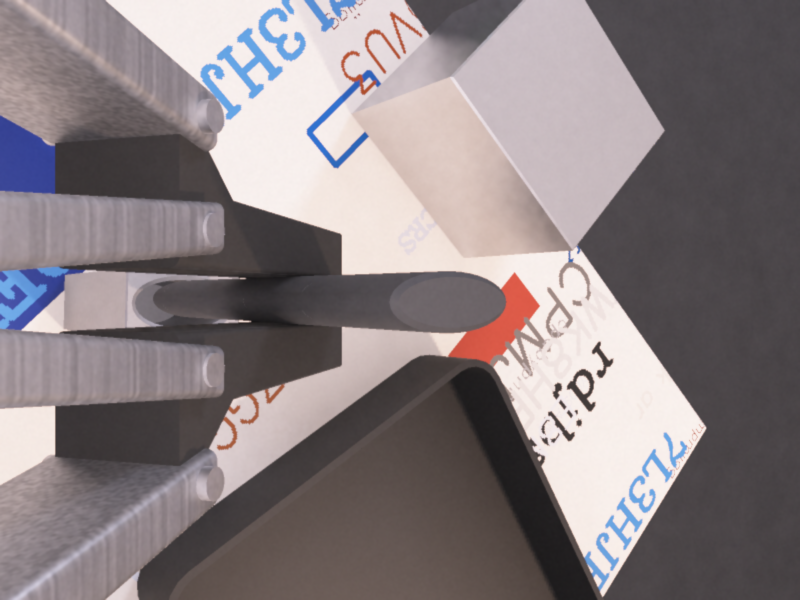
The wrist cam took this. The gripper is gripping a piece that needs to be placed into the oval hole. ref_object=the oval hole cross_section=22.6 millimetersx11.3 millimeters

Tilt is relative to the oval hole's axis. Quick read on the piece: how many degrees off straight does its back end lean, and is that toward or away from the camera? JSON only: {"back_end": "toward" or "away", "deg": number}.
{"back_end": "away", "deg": 2}
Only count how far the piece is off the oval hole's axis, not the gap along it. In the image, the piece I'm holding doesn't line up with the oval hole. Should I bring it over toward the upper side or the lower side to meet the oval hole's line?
lower
